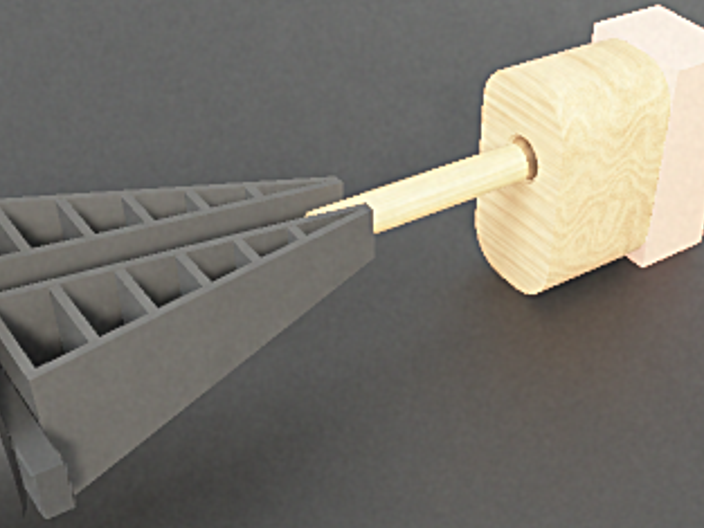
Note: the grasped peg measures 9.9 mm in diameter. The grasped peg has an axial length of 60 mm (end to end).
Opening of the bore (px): (521, 159)
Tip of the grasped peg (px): (515, 162)
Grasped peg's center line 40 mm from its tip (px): (386, 207)
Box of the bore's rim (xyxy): [507, 137, 535, 180]
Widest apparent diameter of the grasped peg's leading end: 39 px
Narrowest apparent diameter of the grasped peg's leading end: 22 px
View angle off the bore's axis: 55°
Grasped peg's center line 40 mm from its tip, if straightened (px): (386, 207)
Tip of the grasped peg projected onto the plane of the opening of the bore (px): (521, 160)
